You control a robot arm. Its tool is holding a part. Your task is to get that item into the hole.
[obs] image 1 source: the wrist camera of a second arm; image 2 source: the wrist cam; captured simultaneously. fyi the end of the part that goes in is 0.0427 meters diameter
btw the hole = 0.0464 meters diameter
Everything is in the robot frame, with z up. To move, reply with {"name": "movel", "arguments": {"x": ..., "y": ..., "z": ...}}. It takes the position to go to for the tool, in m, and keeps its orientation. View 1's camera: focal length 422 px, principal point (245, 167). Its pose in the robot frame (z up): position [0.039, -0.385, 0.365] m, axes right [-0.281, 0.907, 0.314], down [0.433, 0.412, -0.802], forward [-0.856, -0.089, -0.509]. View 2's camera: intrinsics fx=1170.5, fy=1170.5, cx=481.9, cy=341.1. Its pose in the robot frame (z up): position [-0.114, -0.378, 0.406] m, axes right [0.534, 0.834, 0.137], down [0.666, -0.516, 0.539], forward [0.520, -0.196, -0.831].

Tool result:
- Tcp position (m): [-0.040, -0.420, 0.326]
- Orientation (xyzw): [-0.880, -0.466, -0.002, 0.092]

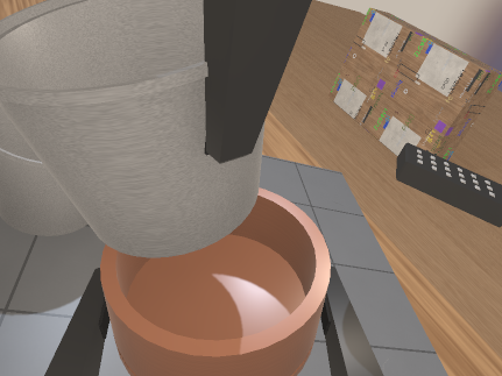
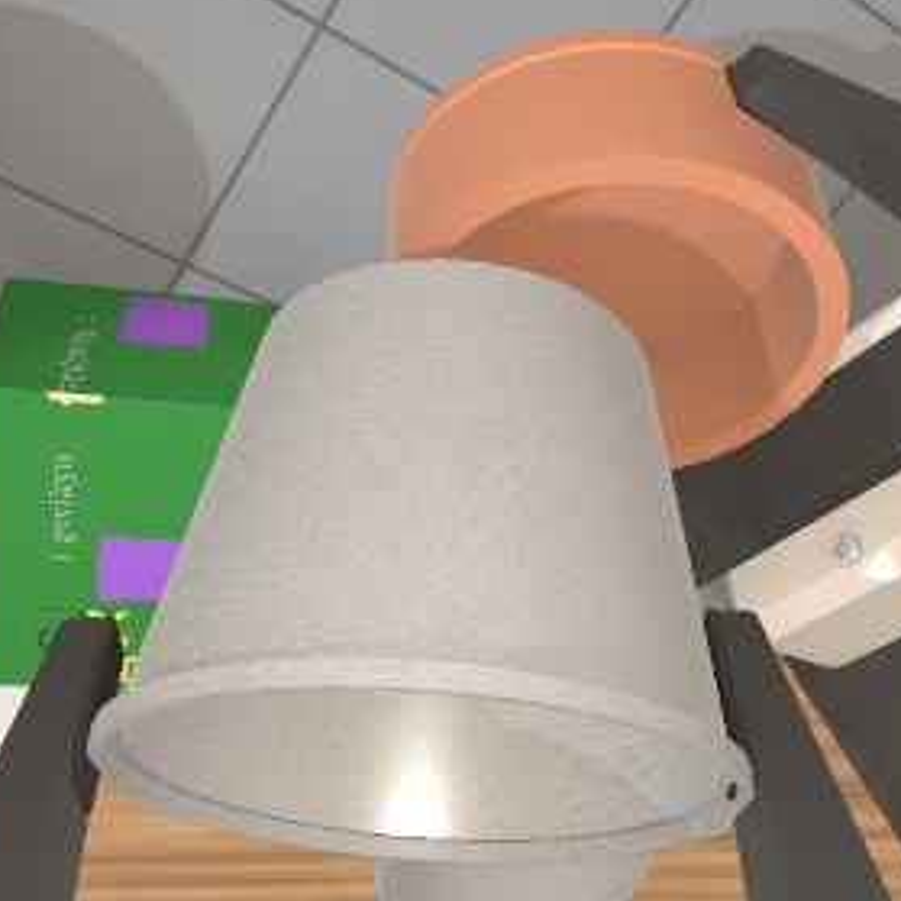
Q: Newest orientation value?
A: [-0.880, -0.466, -0.002, 0.092]
